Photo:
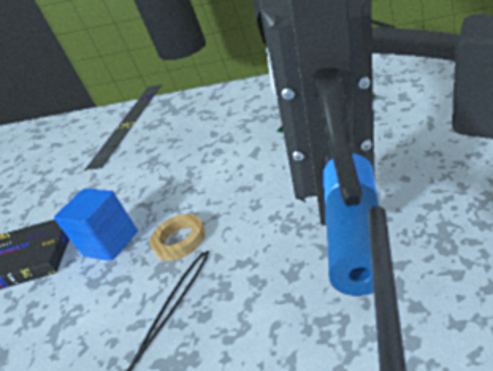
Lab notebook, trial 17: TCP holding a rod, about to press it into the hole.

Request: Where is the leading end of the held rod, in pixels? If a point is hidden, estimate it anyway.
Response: [376, 212]
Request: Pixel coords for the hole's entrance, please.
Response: [360, 275]
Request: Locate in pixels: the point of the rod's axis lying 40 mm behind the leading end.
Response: [389, 336]
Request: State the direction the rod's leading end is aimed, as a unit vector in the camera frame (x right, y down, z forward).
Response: [-0.01, -0.43, 0.90]
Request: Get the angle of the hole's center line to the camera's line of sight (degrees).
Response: 49°
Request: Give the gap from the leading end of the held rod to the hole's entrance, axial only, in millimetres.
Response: 4 mm
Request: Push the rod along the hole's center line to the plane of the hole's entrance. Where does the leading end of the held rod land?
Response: [375, 202]
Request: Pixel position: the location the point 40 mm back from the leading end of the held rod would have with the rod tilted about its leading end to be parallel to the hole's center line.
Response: [401, 355]
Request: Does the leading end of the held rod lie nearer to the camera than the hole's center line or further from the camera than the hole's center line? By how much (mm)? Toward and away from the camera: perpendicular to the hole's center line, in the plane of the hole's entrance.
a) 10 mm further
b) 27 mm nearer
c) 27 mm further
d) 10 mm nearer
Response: b
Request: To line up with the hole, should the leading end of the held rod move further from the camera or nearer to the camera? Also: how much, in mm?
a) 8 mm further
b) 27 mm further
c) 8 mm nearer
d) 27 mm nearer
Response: b
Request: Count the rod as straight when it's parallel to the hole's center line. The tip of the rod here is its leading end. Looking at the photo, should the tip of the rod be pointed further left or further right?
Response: It should be pointed further left.
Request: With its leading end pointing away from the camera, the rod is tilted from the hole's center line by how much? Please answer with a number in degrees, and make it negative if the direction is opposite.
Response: 8
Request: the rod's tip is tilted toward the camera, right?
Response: no
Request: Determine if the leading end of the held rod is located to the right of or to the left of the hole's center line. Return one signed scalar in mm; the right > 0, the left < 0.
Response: 7
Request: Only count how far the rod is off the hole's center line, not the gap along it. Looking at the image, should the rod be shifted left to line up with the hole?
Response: Yes
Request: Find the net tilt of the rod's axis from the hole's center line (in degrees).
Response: 9°
